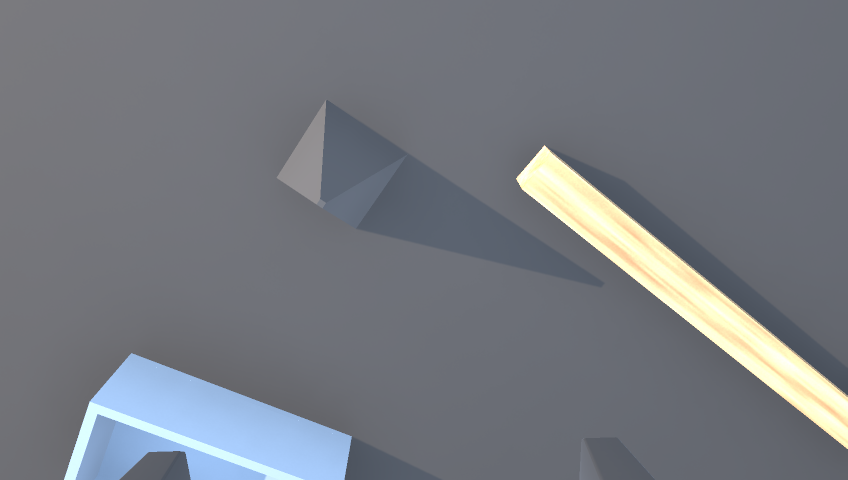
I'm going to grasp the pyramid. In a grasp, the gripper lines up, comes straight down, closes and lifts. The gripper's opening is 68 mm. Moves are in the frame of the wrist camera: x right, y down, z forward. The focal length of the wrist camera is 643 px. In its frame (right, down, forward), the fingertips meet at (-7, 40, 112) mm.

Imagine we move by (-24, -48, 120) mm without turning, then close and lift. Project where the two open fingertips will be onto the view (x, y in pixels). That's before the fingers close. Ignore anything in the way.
(243, 220) and (431, 213)

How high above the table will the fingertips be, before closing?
17 mm

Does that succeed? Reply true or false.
false
